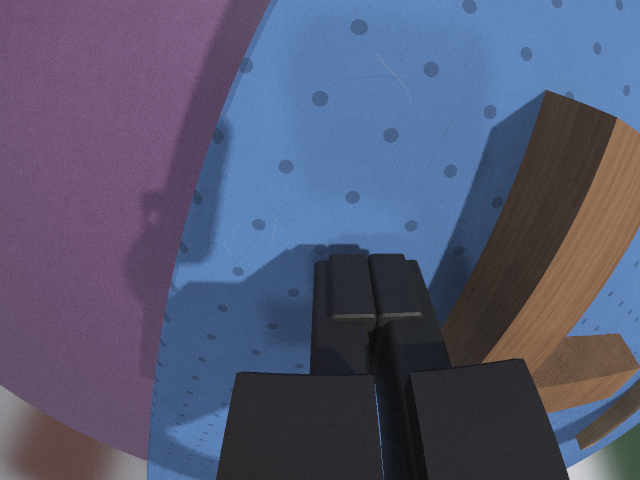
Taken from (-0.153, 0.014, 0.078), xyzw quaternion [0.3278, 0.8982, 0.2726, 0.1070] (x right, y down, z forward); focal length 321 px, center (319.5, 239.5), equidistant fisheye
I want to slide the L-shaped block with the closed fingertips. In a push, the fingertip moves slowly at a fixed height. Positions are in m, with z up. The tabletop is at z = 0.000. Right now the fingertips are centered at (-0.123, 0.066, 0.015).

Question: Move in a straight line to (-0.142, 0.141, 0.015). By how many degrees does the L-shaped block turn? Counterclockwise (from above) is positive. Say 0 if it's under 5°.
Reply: 12
